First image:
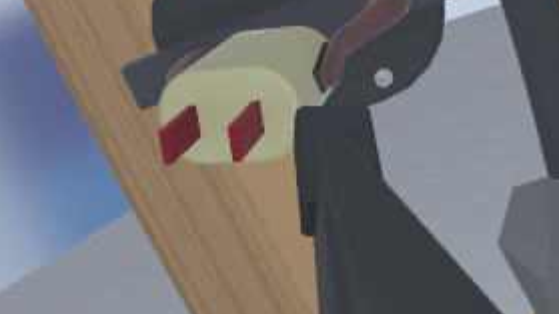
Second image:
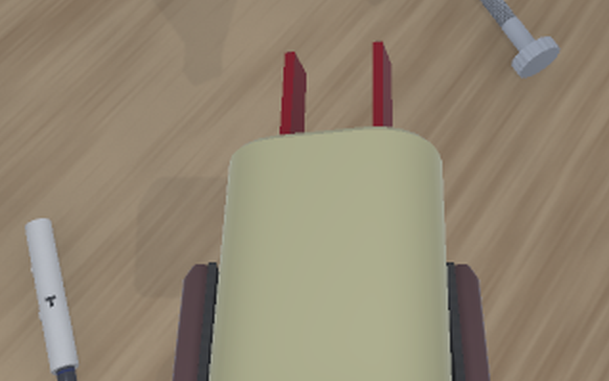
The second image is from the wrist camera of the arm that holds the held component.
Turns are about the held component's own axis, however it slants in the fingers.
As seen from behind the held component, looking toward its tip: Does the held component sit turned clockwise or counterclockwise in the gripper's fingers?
counterclockwise
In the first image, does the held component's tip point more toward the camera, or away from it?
toward
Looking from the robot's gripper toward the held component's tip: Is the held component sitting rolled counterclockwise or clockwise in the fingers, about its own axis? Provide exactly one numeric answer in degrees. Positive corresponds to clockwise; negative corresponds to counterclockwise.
-14
